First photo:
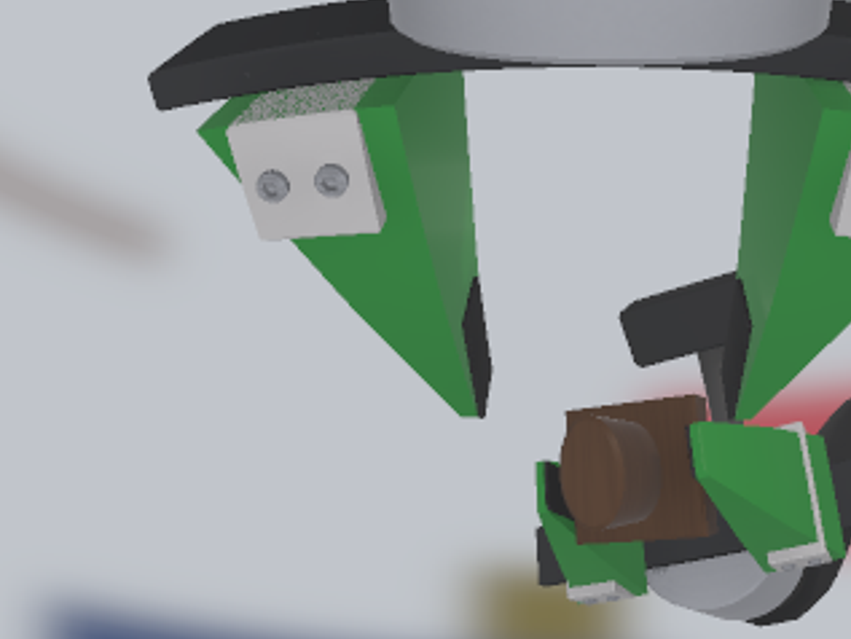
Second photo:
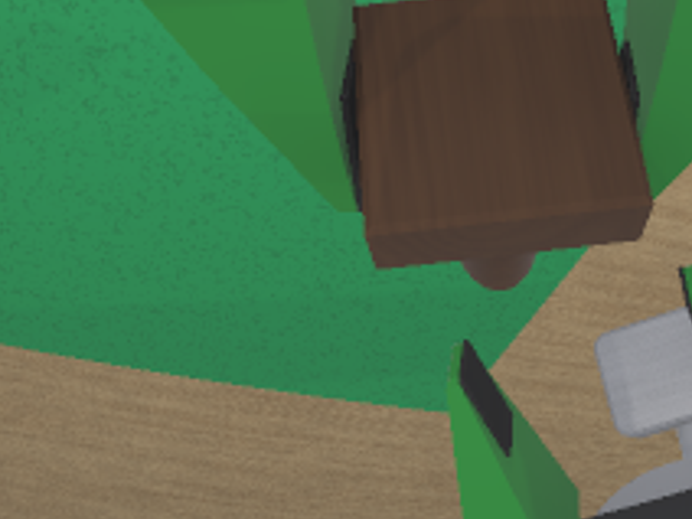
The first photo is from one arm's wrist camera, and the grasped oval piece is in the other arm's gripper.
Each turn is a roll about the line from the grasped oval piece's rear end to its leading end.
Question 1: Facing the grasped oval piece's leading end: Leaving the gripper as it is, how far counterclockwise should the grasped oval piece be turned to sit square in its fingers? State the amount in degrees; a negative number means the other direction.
7
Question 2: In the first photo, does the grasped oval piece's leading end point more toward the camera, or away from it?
Toward
